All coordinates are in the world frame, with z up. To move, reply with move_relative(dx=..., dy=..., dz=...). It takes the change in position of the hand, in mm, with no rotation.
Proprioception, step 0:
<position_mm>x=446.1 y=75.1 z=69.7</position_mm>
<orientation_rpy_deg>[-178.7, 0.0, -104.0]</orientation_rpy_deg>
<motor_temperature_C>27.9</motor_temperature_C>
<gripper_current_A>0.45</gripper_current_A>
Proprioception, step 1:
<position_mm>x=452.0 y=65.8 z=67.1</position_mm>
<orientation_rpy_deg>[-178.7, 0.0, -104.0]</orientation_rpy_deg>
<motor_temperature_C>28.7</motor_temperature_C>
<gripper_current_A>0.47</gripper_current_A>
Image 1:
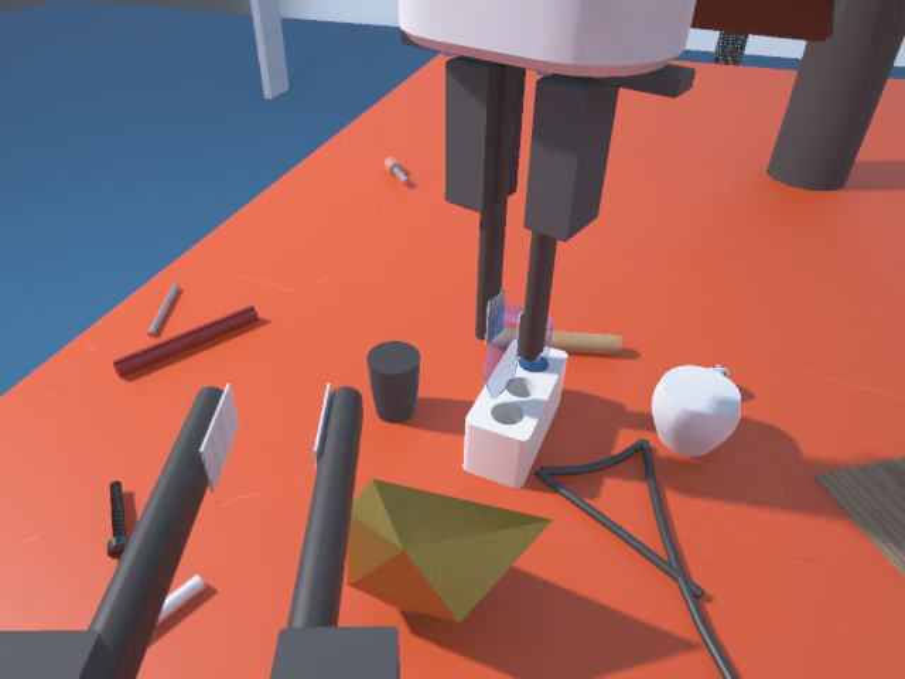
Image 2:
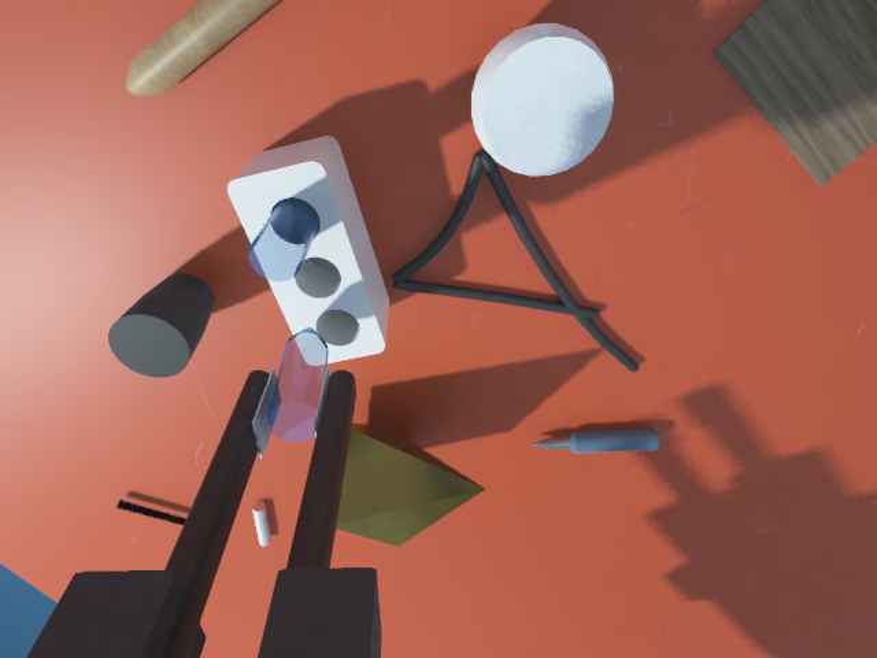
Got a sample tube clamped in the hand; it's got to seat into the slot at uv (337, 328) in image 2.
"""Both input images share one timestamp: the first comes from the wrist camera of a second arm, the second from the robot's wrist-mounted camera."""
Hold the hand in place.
move_relative(dx=0.0, dy=0.0, dz=0.0)
